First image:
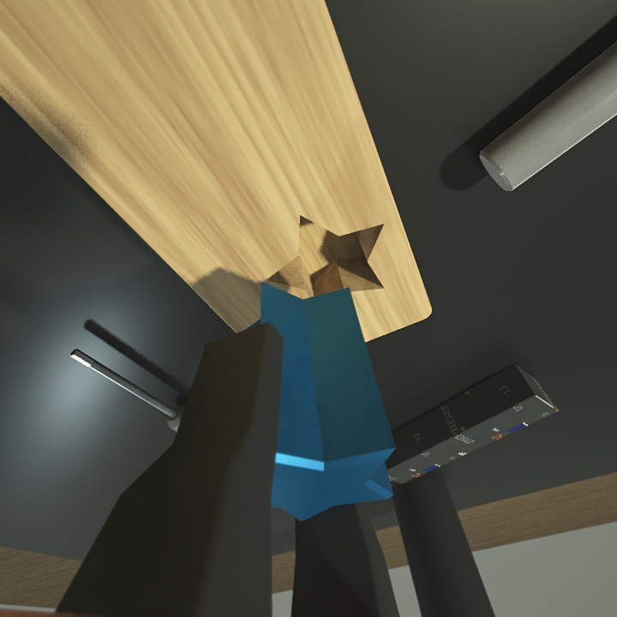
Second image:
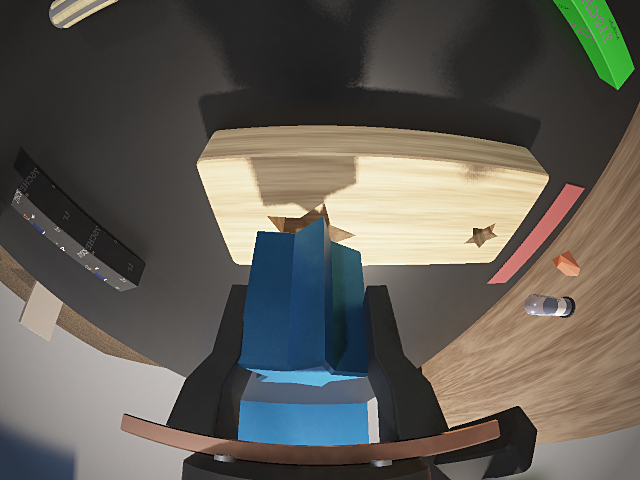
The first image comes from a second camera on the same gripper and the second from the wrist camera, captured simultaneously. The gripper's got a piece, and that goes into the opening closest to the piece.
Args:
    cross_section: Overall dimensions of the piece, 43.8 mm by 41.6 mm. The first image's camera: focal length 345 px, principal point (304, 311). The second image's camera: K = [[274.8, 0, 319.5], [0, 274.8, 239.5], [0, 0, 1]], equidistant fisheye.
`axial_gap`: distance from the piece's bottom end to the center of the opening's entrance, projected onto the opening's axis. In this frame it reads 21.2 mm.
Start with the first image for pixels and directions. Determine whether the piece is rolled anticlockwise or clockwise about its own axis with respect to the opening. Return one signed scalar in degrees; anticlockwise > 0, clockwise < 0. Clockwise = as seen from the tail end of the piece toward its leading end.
0
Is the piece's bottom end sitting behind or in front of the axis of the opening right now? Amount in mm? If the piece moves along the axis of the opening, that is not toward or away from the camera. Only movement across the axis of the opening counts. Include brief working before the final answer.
The first image: leading end at (297, 324), opening at (330, 268)
The second image: leading end at (306, 249), opening at (308, 235)
Let g be the gap along the axis, d the offset away from the first image's camera, and s the offset to the right in the first image
s ≈ -15.1 mm
In the first image it looks 15.8 mm out along the axis: 0.6 g + 0.79 d + 0.08 s = 15.8
In the second image it looks 6.1 mm out along the axis: 0.77 g - 0.17 d + 0.61 s = 6.1
Solving: g = 21.1 mm, d = 5.5 mm
Final answer: 5.5 mm behind
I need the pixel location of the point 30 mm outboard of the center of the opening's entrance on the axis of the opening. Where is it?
(344, 325)
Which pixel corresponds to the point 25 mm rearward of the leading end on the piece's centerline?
(303, 386)
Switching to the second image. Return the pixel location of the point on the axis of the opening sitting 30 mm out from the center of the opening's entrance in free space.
(307, 286)
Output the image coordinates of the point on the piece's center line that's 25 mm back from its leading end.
(304, 303)
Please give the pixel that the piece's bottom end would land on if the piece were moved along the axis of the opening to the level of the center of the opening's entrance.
(307, 213)
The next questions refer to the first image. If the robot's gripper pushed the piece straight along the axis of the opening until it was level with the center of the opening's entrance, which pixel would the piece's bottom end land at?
(293, 285)
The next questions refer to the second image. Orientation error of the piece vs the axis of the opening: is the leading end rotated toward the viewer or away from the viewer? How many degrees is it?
0 degrees
